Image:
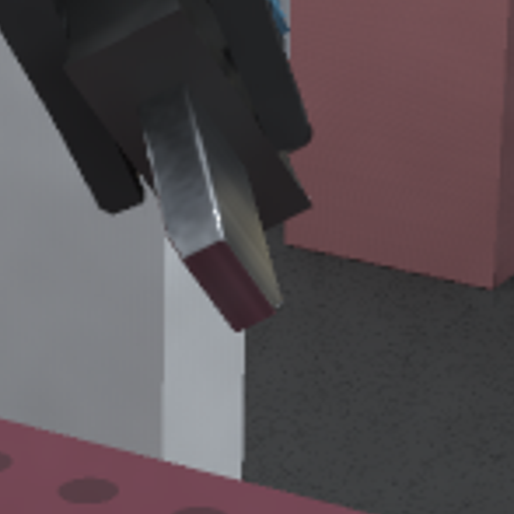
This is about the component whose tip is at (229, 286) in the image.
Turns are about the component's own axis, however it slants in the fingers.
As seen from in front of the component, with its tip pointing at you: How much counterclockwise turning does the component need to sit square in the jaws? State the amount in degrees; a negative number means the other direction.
-7

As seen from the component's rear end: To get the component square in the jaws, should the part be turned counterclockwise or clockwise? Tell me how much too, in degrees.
counterclockwise, 7 degrees
